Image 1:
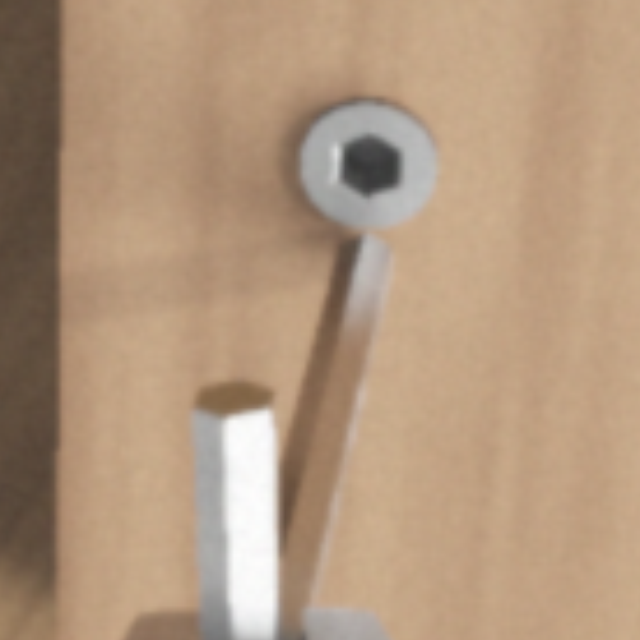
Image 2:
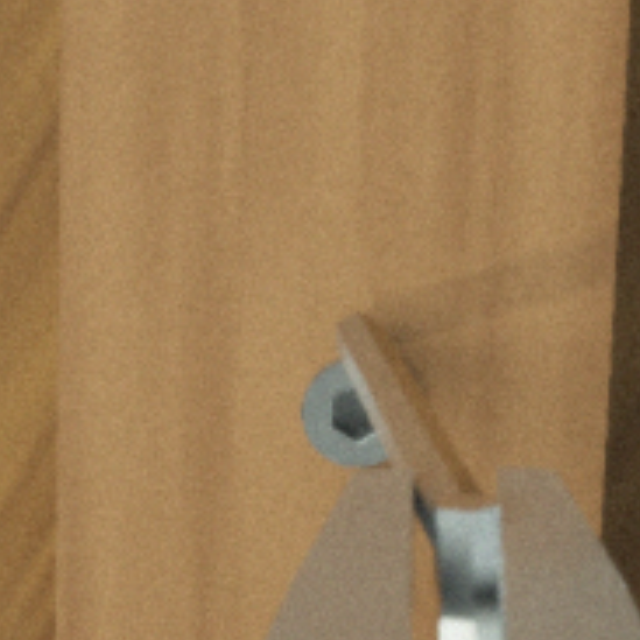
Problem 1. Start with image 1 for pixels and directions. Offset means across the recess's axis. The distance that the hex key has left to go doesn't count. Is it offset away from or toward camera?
Away
